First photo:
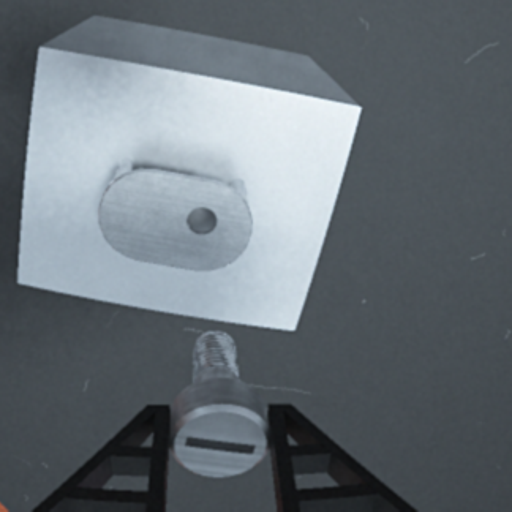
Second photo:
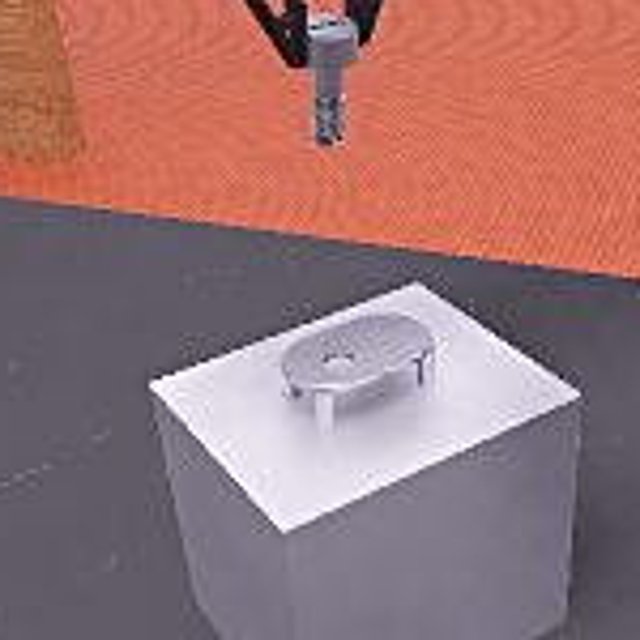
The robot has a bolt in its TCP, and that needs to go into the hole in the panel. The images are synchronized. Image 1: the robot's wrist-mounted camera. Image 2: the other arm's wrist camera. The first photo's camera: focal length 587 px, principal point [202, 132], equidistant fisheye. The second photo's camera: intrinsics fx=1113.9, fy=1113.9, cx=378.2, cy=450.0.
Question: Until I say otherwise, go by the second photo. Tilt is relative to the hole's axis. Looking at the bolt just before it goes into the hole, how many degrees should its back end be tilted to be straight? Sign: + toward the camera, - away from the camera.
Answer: -4.9°
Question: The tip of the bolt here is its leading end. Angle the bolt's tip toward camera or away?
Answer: toward
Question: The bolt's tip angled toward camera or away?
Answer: away
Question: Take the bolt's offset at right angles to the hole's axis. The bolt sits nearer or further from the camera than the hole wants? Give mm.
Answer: Nearer, 6.3 mm.
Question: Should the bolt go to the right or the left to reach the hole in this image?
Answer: The left
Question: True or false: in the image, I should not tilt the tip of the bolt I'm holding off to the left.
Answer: True
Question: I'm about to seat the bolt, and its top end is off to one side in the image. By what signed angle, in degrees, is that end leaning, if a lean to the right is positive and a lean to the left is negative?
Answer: 3.1°
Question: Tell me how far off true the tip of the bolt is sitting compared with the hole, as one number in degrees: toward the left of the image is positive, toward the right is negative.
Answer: 3.1°
